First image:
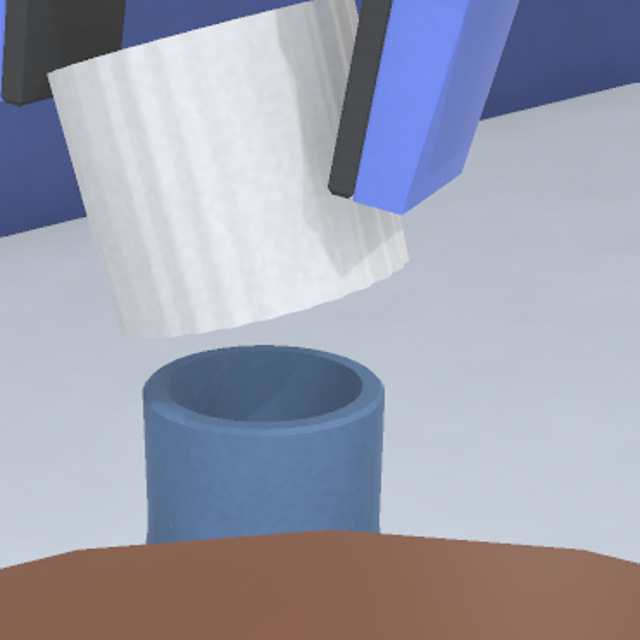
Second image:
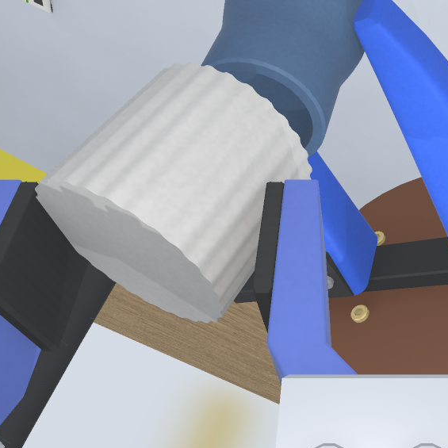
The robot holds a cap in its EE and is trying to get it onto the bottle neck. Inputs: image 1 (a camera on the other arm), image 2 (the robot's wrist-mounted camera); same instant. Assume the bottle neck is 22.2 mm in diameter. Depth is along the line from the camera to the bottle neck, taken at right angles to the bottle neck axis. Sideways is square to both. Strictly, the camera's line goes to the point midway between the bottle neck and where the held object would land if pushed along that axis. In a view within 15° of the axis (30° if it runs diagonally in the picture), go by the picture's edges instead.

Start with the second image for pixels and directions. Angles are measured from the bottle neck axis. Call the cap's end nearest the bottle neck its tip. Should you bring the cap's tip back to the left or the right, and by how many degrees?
The left, 14°
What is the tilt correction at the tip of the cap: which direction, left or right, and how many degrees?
Left, 14°
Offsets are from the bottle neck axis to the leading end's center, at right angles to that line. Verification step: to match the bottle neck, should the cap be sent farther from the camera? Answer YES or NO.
YES
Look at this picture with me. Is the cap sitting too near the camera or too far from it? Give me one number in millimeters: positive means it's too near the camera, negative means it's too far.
+2 mm
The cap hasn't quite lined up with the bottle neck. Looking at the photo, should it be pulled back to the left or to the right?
It should be pulled back to the right.
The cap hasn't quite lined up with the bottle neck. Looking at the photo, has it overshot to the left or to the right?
It has overshot to the left.
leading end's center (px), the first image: [262, 291]
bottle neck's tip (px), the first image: [263, 383]
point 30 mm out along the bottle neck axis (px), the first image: [263, 40]
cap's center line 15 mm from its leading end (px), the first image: [221, 126]
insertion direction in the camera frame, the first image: [0.01, 0.91, 0.41]
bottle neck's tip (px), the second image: [257, 118]
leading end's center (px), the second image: [232, 142]
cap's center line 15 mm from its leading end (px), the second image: [169, 214]
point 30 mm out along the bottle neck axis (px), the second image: [189, 277]
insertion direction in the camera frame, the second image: [0.17, -0.80, 0.58]
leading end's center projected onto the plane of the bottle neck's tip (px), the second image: [248, 106]
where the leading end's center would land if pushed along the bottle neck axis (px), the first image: [262, 373]
